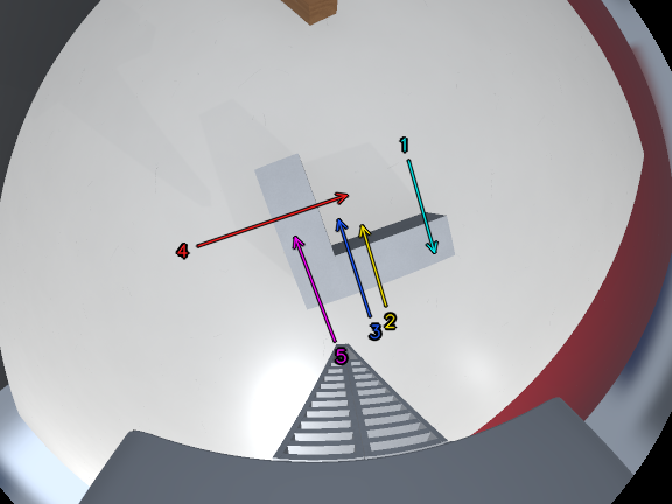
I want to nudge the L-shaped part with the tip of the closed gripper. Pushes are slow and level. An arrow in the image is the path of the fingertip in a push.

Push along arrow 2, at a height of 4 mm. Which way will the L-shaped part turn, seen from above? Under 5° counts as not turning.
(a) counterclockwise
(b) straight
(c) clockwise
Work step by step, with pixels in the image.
The push goes from (385, 305) to (362, 226).
In the image, it goes mostly up.
The center of mass is at (345, 239).
The push's line passes right of the center of mass.
Pushing up, right of the center of mass, turns it counterclockwise.
Answer: a
